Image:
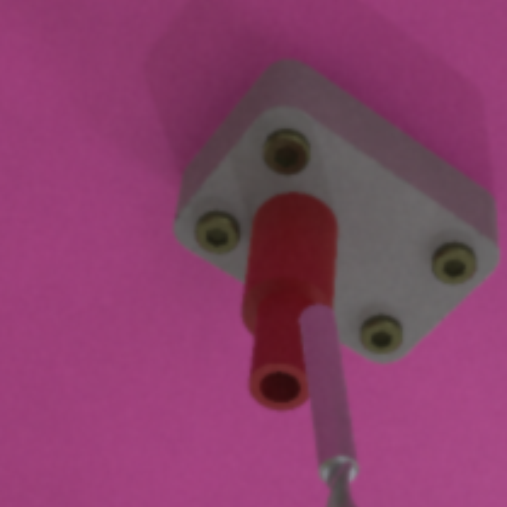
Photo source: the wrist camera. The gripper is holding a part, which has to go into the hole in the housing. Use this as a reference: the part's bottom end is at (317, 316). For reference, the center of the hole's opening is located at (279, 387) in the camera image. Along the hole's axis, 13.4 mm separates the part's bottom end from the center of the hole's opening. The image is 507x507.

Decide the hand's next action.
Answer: Swing the part's back end 7 degrees to the left, pivoting on its leading end. Shift the part 3 mm to the left and 22 mm further from the camera. Then guide it straight in.
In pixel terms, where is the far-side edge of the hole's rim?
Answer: (278, 402)
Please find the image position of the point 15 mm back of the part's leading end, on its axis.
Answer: (331, 414)
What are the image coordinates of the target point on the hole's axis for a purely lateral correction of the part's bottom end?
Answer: (272, 466)
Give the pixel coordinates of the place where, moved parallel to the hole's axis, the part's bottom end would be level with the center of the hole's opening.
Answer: (323, 239)
